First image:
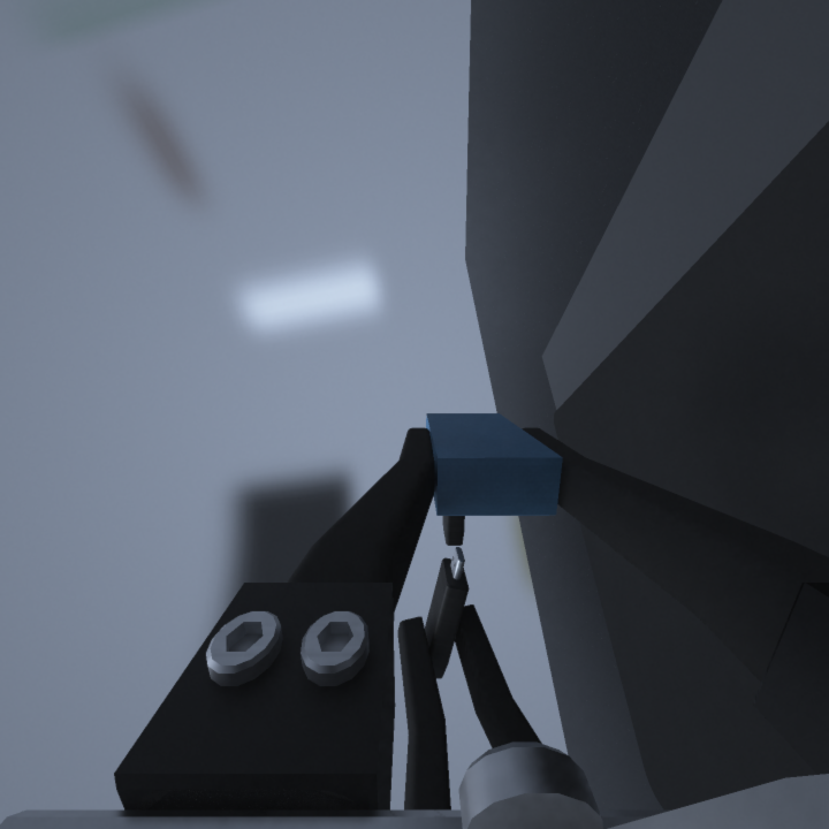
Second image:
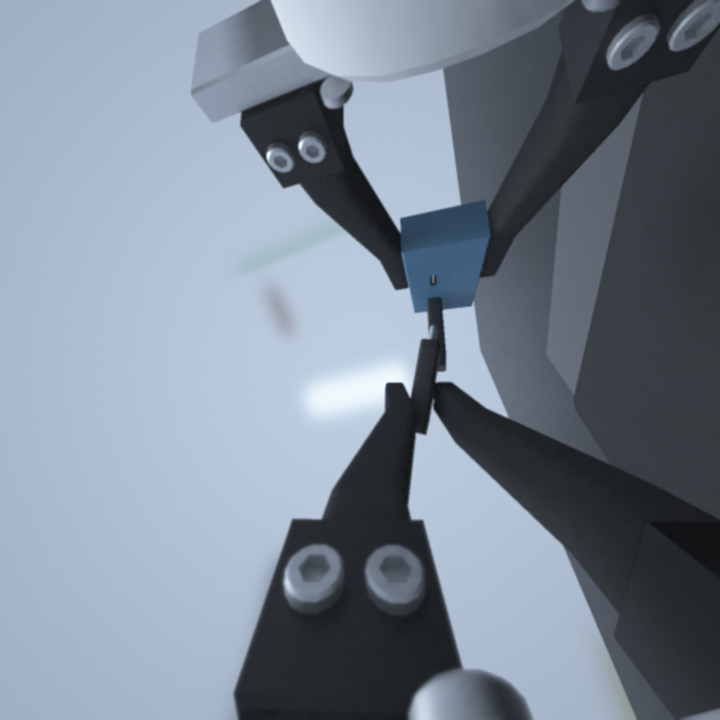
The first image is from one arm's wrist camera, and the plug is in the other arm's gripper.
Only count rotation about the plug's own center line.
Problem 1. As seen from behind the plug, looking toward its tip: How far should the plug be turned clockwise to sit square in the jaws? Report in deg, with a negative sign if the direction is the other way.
+15
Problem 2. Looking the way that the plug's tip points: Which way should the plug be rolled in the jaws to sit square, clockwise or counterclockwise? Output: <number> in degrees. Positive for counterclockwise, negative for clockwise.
-15
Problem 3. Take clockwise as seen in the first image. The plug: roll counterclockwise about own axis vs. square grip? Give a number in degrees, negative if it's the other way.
-15
